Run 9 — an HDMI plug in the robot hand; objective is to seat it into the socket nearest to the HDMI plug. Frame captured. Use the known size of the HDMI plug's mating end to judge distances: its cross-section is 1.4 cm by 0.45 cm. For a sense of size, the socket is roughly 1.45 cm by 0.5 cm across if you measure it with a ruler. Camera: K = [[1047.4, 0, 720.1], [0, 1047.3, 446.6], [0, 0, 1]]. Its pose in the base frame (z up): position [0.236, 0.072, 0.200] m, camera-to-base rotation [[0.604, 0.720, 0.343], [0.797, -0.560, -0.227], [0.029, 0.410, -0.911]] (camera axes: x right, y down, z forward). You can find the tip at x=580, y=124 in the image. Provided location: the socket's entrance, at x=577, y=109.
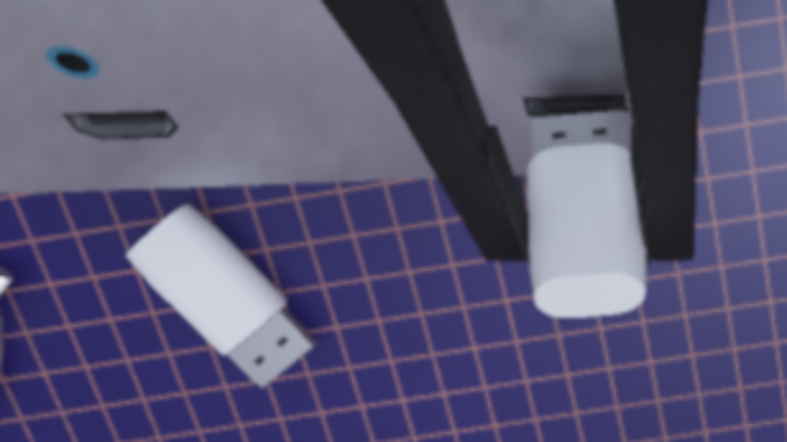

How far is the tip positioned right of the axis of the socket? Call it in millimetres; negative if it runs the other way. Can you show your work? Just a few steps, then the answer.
Tip at x=580, y=124, socket at x=577, y=109
Gap along the axis ≈ 3.4 mm
Pushed straight in, it lands at x=580, y=106
Its miss has a component of 3.0 px right
Scale that way ≈ 6.47 px/mm
Offset = 3.0 / 6.47 = 0.5 mm
=> 0.5

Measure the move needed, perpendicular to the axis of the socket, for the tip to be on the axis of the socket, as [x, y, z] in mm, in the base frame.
[0.1, -0.7, -0.5]

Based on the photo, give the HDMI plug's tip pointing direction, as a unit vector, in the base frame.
[-0.53, 0.30, -0.79]

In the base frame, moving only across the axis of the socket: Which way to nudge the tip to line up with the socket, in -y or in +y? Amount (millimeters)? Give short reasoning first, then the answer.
Move right ≈ -0.5 mm, along [0.65, 0.75, -0.09]
Move away from the camera ≈ 0.8 mm, along [0.50, -0.52, -0.70]
y: -0.5 × 0.75 + 0.8 × -0.52 = -0.8 mm
=> -y, 0.8 mm

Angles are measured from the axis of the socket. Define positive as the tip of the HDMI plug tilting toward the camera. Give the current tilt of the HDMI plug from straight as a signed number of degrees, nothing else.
-8

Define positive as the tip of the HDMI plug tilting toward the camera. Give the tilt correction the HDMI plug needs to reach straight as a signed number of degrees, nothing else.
8

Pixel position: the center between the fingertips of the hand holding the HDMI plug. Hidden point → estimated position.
x=590, y=248

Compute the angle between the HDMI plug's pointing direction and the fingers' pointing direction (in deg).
78 degrees

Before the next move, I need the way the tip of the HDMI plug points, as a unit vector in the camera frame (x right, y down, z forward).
[-0.11, -0.87, 0.47]

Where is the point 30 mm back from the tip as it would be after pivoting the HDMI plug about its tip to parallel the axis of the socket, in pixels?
x=578, y=294
